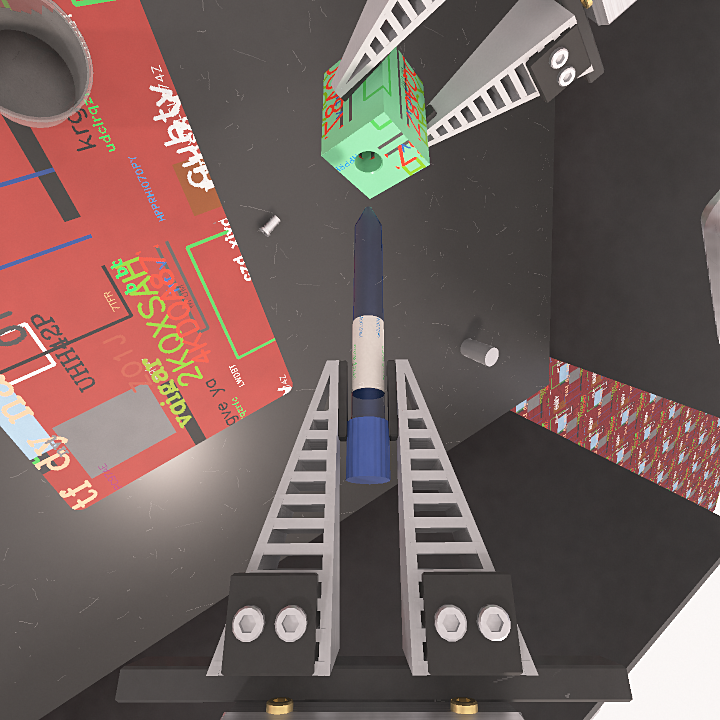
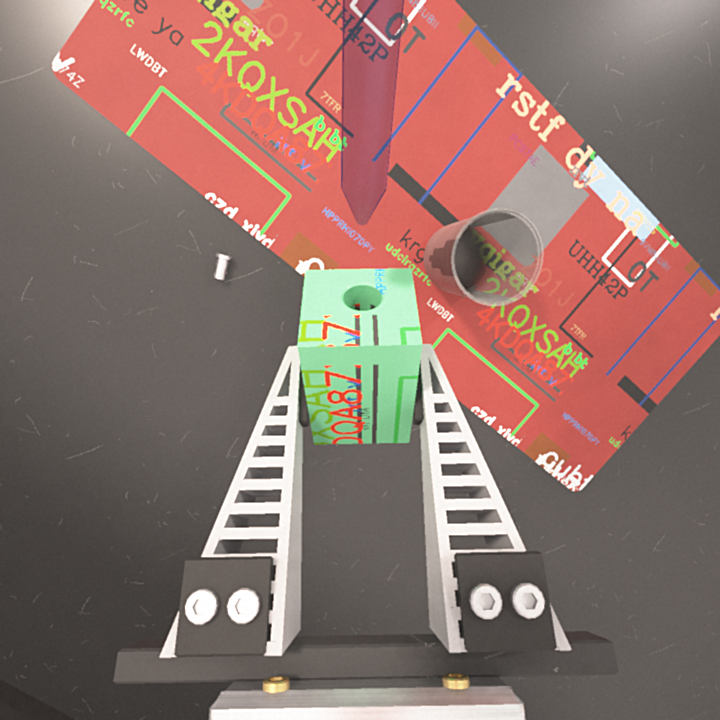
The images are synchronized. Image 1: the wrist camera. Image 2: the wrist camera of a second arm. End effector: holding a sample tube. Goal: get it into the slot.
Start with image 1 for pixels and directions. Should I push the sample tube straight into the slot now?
No. Swing the sample tube's tail end 3° away from the viewer, pivoting on its tip. Then push it straight in.
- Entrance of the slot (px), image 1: (368, 163)
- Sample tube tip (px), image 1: (368, 208)
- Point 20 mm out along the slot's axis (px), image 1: (368, 209)
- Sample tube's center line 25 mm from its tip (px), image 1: (368, 271)
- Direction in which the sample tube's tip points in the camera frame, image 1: [0.01, -0.90, 0.43]
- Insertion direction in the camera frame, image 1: [-0.01, -0.93, 0.38]
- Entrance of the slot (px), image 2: (362, 296)
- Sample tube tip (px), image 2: (361, 222)
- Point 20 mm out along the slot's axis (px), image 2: (361, 221)
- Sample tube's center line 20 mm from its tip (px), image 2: (367, 120)
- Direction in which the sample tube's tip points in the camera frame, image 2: [-0.04, 0.64, 0.77]
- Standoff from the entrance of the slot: 19.7 mm
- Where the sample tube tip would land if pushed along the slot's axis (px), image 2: (362, 295)
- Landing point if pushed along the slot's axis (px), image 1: (367, 163)

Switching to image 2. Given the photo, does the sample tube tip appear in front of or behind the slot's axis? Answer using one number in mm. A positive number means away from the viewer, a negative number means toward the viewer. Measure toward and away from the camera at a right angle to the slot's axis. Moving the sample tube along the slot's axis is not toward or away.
0.2
